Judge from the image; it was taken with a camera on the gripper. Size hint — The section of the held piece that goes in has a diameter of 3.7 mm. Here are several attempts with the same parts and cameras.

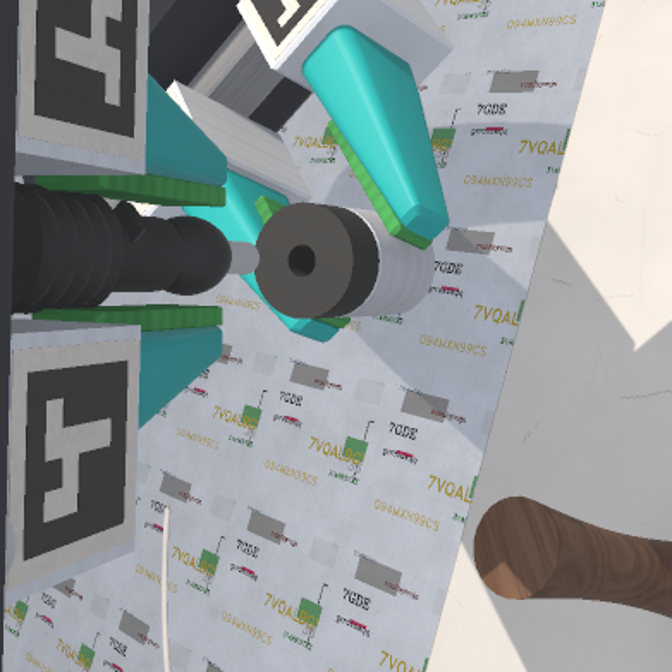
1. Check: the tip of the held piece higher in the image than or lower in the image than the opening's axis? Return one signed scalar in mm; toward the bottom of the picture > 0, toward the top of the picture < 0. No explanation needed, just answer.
0.0
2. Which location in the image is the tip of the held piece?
(246, 258)
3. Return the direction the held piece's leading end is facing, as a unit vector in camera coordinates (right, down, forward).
[0.52, 0.00, 0.85]

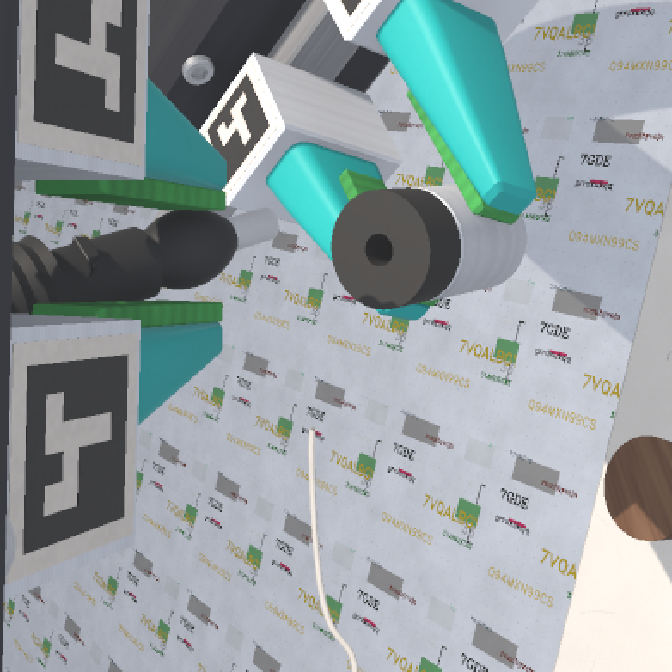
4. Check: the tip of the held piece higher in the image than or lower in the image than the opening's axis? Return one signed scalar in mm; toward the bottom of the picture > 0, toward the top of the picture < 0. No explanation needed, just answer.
-4.5
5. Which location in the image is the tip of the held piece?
(268, 222)
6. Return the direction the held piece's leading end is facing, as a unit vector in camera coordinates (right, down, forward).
[0.77, -0.28, 0.58]

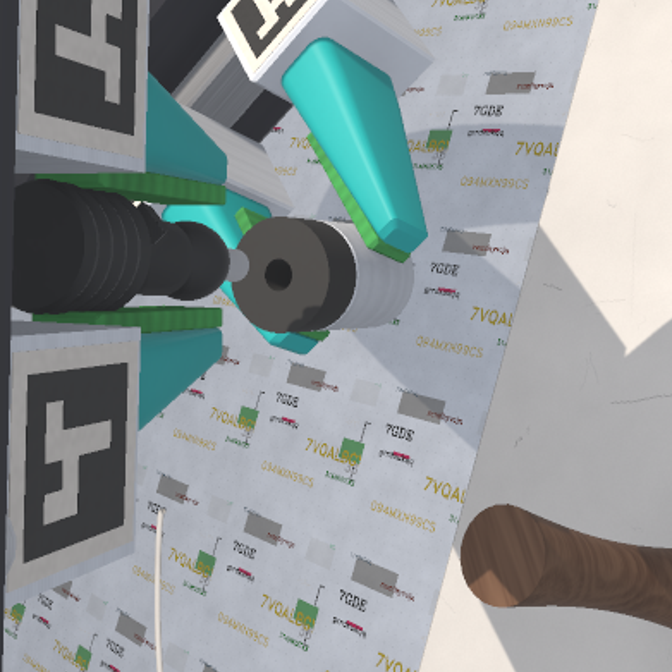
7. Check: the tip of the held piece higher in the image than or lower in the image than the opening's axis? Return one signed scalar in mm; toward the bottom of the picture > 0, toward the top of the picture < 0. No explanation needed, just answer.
-1.0
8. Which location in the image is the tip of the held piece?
(235, 265)
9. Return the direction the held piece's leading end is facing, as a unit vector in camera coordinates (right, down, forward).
[0.40, 0.03, 0.92]

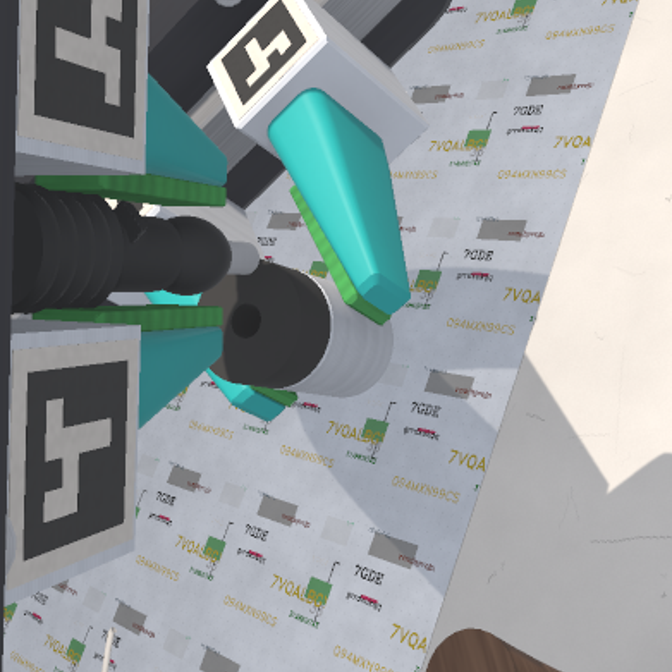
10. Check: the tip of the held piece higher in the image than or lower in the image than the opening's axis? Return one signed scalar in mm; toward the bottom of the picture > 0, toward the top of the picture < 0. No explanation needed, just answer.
-6.8
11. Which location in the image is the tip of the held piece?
(246, 258)
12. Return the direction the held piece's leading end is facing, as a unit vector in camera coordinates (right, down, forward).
[0.52, 0.00, 0.85]
